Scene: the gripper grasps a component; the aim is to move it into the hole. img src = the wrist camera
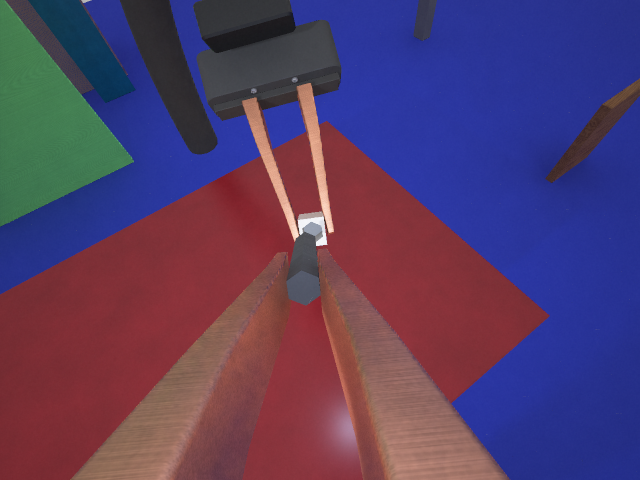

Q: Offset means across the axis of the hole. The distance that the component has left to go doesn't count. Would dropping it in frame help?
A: No
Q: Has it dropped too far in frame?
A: Yes
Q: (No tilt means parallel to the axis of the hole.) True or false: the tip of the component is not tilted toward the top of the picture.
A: True
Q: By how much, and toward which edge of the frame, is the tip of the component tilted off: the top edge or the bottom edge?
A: 2° toward the bottom edge
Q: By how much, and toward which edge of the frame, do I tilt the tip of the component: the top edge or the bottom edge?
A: 2° toward the top edge
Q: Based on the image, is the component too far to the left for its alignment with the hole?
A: Yes
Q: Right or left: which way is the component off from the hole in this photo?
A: It's off to the left.
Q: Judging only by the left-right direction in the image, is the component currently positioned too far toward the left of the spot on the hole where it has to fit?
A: Yes
